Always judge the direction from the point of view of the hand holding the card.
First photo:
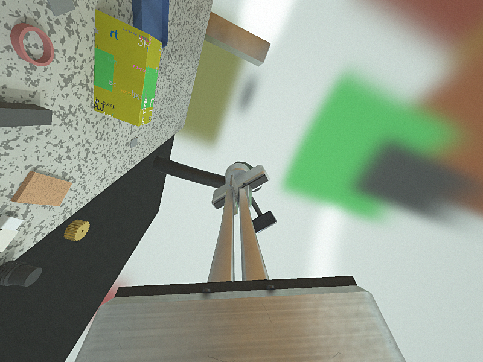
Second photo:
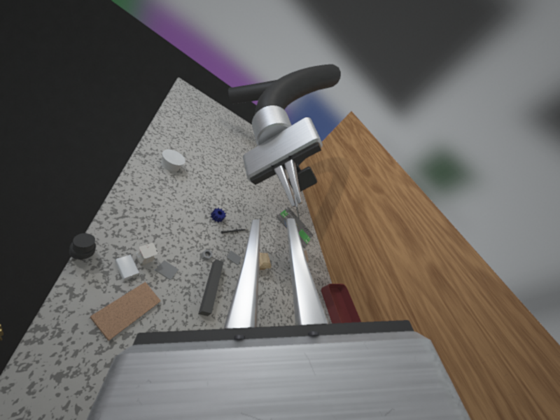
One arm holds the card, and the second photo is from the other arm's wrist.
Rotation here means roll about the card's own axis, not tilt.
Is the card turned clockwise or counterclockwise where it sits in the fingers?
Counterclockwise
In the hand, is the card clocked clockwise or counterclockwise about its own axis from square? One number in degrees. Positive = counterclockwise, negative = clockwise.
19
